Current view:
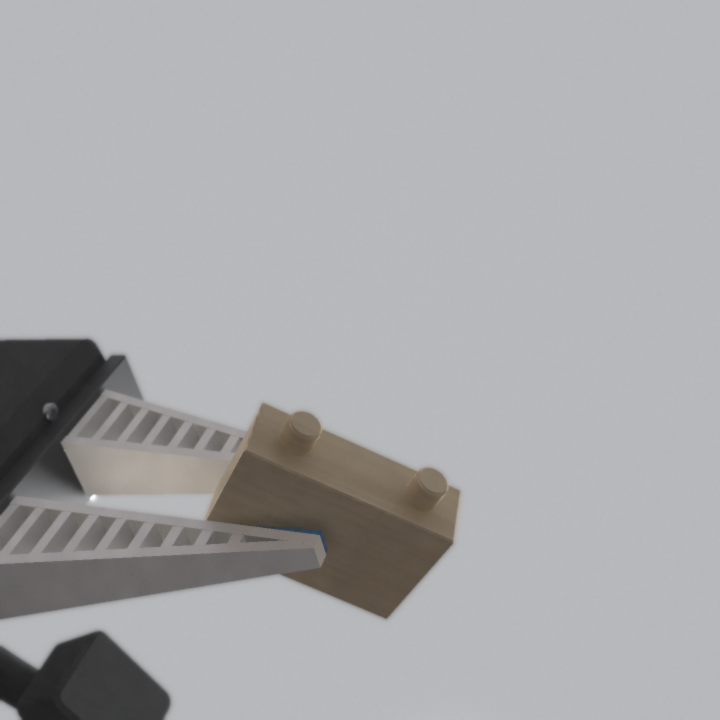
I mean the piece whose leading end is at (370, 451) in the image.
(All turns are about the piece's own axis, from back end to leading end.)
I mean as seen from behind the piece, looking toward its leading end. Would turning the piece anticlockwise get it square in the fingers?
yes
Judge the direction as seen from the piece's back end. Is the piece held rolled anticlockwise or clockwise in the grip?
clockwise
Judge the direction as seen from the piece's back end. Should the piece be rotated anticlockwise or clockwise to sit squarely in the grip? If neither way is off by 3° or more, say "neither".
anticlockwise
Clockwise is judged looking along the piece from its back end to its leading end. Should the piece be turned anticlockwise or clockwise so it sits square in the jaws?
anticlockwise
